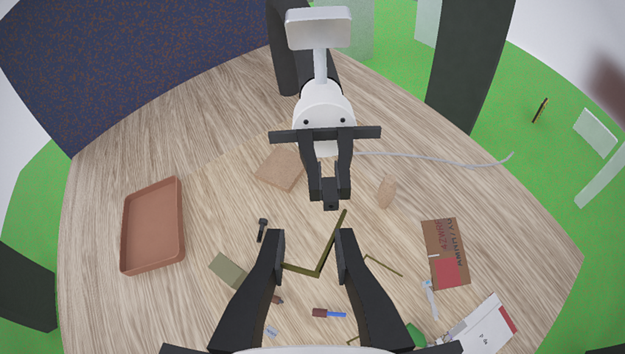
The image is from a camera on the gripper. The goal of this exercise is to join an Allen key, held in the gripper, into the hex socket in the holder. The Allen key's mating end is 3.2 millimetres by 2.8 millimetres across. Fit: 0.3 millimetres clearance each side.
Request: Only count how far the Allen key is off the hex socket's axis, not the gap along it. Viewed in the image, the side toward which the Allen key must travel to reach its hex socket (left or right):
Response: Left
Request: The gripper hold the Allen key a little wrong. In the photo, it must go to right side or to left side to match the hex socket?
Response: Left side
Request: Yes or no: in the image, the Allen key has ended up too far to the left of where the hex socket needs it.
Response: No
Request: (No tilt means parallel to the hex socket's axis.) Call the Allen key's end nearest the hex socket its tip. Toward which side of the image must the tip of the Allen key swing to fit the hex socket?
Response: Left
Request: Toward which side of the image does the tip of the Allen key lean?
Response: Right
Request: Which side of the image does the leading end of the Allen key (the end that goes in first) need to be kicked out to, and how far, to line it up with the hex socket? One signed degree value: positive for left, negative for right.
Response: 16°
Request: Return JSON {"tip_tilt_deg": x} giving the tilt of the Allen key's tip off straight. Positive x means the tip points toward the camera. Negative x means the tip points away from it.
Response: {"tip_tilt_deg": -24}
